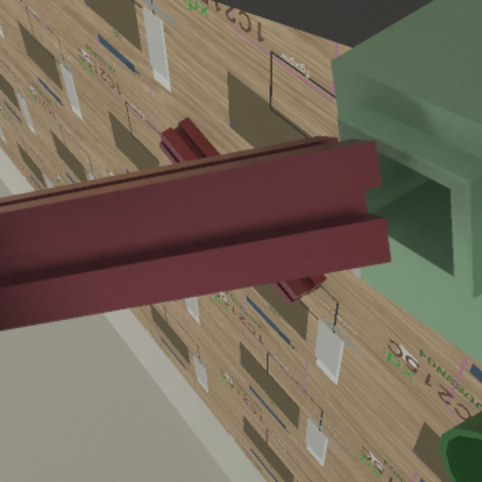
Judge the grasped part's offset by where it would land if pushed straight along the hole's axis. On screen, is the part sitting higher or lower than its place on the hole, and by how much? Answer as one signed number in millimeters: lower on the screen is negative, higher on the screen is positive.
+5.7 mm

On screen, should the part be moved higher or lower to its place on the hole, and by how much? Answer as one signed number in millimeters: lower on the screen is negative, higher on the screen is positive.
-5.7 mm

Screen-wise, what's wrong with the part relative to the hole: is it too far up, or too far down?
It's too far up on the screen.

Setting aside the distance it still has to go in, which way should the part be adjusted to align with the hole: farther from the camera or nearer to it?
Farther

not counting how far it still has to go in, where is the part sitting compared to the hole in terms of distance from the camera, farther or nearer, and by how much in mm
nearer, 3.4 mm

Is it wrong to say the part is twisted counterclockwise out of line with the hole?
No

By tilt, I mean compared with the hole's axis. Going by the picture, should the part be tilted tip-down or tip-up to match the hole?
tip-up

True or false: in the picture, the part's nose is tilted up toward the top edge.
False

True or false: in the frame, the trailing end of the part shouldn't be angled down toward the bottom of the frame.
False
